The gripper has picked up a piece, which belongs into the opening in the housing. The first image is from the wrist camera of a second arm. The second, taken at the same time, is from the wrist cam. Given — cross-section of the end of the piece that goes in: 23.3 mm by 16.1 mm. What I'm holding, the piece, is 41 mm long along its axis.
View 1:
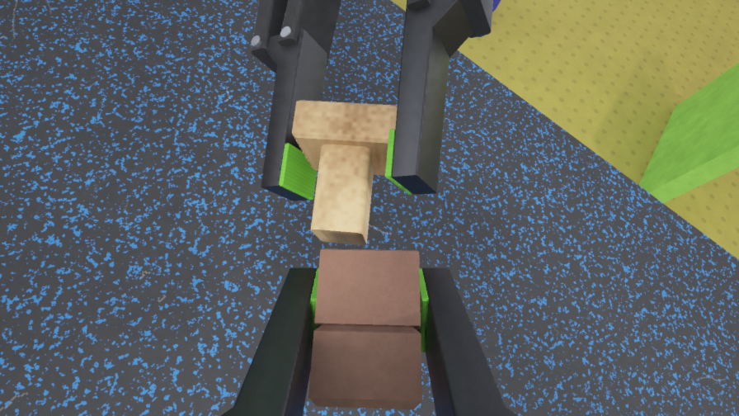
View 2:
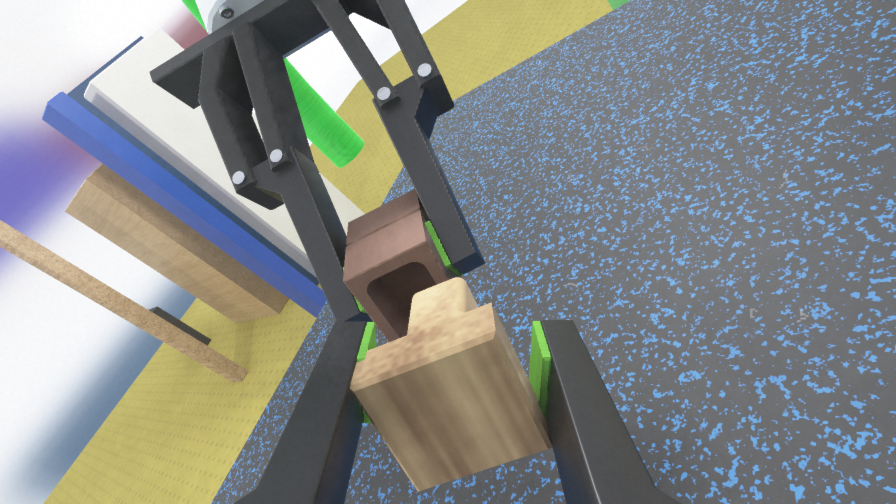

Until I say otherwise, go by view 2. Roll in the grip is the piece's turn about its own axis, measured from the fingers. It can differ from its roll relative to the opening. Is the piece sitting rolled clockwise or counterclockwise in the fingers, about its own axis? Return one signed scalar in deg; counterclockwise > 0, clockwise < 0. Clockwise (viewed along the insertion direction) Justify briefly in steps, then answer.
Across its leading end, its midline runs from x=427, y=328 to x=479, y=308
Square in the fingers, that would run from x=424, y=318 to x=481, y=318
So it's rolled about 24° counterclockwise
So: 24

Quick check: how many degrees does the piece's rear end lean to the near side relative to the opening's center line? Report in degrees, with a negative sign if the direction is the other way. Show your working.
If it were straight, the piece would be seen about 39° from end-on
It's seen about 31° from end-on
Its rear end leans 39 - 31 = 8° to the near side, so its leading end points to the far side
So: 8

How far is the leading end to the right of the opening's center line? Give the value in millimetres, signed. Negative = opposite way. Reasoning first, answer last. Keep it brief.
Leading end at x=452, y=318, opening at x=411, y=303
Gap along the axis ≈ 10.5 mm
Pushed straight in, it lands at x=448, y=296
Its miss has a component of 36.8 px right
Scale that way ≈ 3.33 px/mm
Offset = 36.8 / 3.33 = 11.1 mm
So: 11.1
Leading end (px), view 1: x=340, y=237
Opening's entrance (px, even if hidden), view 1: x=371, y=266
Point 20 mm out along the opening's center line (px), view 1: x=372, y=207
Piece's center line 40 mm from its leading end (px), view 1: x=352, y=126
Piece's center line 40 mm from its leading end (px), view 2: x=453, y=418
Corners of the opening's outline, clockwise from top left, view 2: x=361, y=285, x=420, y=257, x=458, y=319, x=404, y=344
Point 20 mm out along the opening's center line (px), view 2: x=416, y=348
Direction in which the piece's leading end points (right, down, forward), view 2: [0.01, -0.40, 0.92]
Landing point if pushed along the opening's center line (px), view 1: x=338, y=269

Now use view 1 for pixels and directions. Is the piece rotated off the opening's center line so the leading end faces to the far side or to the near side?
Far side

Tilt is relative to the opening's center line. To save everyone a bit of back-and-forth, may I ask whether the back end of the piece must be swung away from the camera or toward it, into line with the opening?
Away
